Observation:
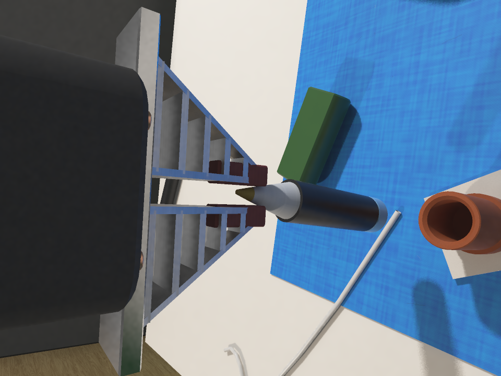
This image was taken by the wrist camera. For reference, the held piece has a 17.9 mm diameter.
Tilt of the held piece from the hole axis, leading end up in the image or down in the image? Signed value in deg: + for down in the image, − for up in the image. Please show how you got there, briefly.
Leading end at [372, 215]
50 mm back along its center line: [305, 203]
If it were straight, that would be at [304, 207]
The difference has a component of 4.3 px up in the image
At about 2.34 px/mm, that's 4.3 / 2.34 = 1.8 mm
Its tail end leans asin(1.8 / 50) = 2° that way, so its leading end points down in the image
So: +2
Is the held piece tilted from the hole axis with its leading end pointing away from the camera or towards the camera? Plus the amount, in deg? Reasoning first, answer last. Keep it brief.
Leading end at [372, 215]
50 mm back along its center line: [305, 203]
If it were straight, that would be at [304, 207]
The difference has a component of 0.3 px away from the camera
At about 1.7 px/mm, that's 0.3 / 1.7 = 0.2 mm
Its tail end leans asin(0.2 / 50) = 0° that way
So: 0°
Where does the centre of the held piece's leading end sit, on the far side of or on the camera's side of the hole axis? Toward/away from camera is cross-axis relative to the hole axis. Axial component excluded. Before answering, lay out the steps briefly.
Leading end at [372, 215], hole at [447, 220]
Gap along the axis ≈ 1.3 mm
Pushed straight in, it lands at [374, 215]
Its miss has a component of 72.5 px away from the camera
Scale that way ≈ 2.05 px/mm
Offset = 72.5 / 2.05 = 35.4 mm
So: Far side
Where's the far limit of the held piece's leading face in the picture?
[359, 213]
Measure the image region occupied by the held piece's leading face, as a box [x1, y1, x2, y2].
[359, 199, 386, 230]
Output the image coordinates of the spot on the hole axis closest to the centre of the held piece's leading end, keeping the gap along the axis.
[445, 220]
